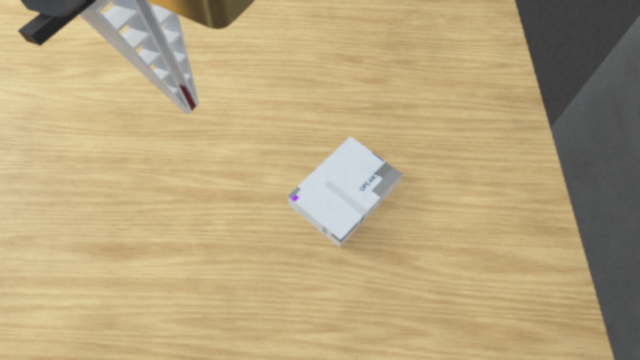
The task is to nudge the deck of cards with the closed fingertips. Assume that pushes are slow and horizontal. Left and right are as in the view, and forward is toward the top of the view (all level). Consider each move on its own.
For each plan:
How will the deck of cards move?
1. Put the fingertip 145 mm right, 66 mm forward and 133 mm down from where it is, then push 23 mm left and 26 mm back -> It slides along with almost no turn.
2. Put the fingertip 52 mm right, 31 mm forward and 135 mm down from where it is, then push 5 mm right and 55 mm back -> It slides, and turns counterclockwise by about 20° (seen from above).
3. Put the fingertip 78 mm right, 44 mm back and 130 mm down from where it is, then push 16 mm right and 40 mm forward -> It slides along with almost no turn.
